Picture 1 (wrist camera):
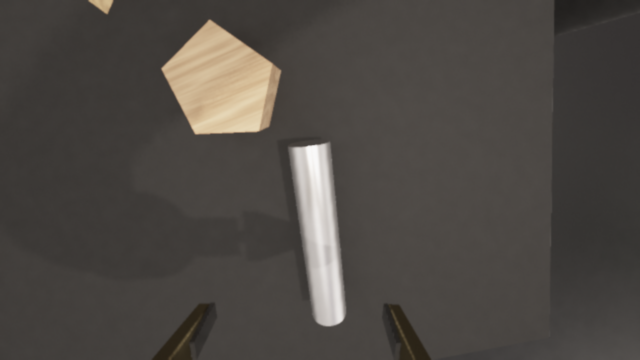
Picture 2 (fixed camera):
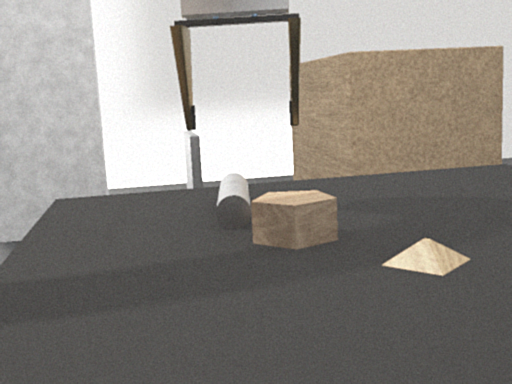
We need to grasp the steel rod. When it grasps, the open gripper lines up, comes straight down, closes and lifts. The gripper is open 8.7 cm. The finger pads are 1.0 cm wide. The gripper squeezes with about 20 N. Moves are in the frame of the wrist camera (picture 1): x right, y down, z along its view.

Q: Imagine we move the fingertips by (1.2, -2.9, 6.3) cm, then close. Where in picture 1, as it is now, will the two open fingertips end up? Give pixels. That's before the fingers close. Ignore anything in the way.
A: (265, 230) and (376, 230)

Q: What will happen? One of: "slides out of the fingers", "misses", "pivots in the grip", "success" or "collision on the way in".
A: success
